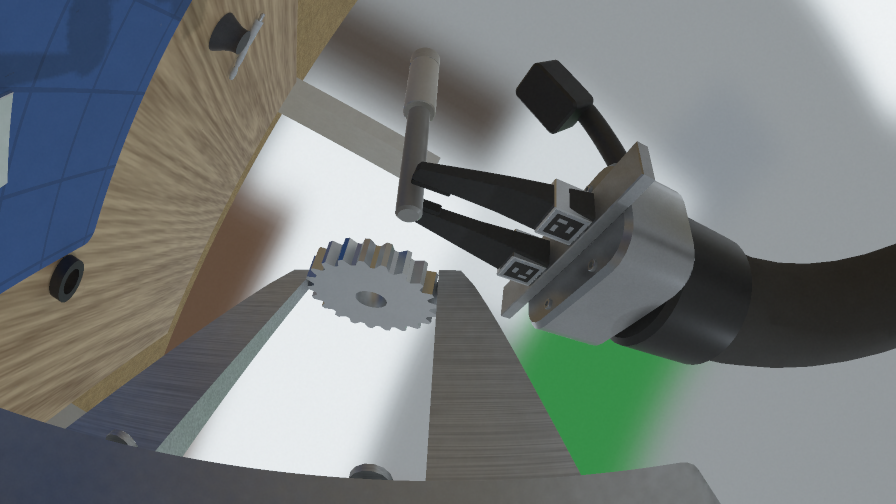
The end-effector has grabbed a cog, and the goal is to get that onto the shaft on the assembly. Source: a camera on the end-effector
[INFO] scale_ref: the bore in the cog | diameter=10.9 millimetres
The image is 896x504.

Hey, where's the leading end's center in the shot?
(376, 278)
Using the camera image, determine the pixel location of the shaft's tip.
(408, 215)
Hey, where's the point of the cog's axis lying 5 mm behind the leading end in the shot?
(373, 290)
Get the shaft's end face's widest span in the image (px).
22 px
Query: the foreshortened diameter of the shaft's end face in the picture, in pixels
13 px
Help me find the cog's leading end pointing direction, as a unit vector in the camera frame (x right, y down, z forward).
[0.15, -0.80, 0.58]
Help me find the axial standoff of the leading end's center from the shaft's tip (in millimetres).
28.7 mm
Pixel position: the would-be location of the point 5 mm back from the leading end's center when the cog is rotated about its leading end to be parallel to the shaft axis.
(375, 291)
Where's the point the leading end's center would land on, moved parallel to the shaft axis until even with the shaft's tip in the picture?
(385, 213)
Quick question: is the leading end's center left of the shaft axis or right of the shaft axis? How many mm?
Left, 8.9 mm
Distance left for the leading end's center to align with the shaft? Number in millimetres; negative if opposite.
-8.9
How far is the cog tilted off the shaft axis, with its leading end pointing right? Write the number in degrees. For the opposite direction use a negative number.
7
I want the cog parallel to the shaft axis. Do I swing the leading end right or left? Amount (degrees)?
Left, 7 degrees
